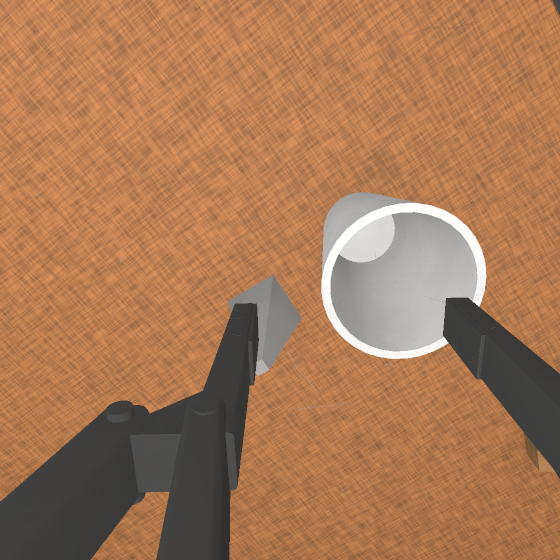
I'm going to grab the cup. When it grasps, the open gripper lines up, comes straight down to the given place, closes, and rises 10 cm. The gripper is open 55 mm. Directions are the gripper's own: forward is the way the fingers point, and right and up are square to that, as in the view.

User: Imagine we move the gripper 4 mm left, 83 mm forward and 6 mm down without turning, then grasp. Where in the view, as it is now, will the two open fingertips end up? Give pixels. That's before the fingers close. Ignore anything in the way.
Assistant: (258, 263) and (377, 260)

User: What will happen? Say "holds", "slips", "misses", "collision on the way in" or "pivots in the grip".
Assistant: holds

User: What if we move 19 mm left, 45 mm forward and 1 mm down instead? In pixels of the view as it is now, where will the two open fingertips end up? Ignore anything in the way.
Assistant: (214, 280) and (357, 276)

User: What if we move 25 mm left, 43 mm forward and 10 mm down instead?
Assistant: (200, 304) and (342, 300)

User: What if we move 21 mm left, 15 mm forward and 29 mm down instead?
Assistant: (203, 382) and (362, 378)

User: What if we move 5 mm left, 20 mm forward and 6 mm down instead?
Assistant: (247, 316) and (410, 312)
